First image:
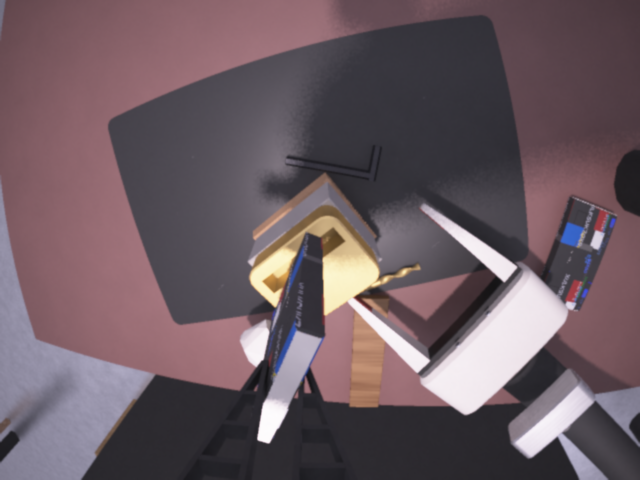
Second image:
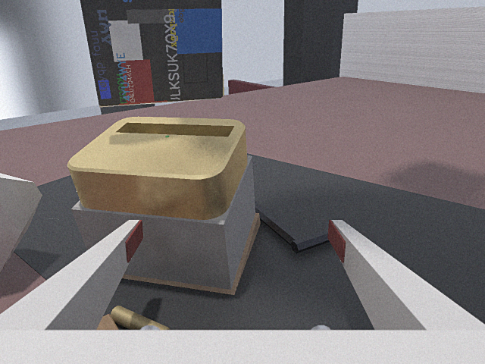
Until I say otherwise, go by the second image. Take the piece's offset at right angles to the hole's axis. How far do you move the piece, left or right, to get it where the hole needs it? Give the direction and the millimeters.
3 mm right
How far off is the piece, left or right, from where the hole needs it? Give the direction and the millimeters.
3 mm left
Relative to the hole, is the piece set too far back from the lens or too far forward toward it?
Too far back from the lens, 2 mm.
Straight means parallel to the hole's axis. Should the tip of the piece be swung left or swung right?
It should be swung right.
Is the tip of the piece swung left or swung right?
It's swung left.
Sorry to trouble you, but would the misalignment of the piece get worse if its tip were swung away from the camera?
No
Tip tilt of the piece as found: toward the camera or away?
As found, the tip is tilted 3° toward the camera.
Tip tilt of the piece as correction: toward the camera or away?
As correction, the tip should be tilted 3° away from the camera.
